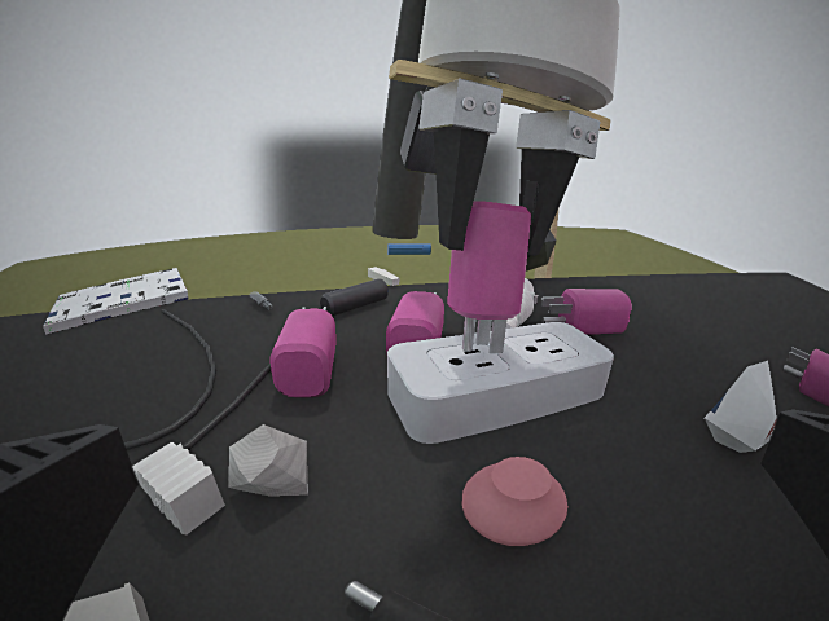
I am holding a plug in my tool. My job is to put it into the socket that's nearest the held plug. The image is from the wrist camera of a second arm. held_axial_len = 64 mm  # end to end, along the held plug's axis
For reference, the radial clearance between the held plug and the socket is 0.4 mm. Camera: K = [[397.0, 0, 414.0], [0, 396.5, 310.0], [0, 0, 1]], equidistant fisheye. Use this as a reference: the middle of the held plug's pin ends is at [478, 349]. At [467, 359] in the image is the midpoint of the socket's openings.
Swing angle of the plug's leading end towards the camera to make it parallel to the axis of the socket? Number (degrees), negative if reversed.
-10
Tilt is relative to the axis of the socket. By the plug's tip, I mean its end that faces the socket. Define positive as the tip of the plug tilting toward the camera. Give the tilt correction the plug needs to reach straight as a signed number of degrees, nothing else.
-10
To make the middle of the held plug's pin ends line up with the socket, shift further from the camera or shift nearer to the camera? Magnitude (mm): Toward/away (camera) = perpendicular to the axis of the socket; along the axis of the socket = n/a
Nearer, 0.9 mm
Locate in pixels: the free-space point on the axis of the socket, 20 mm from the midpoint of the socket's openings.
[471, 319]
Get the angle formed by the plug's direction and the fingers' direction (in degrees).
9°
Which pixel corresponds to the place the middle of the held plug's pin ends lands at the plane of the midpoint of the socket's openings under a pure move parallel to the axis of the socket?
[477, 359]
